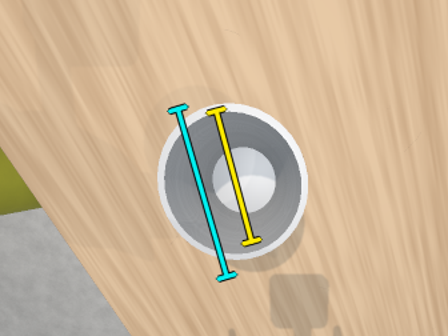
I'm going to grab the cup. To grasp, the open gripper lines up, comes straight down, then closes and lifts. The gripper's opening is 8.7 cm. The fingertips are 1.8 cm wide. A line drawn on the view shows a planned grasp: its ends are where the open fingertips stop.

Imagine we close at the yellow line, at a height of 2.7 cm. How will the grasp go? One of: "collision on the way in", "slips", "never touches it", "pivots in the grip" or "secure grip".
secure grip
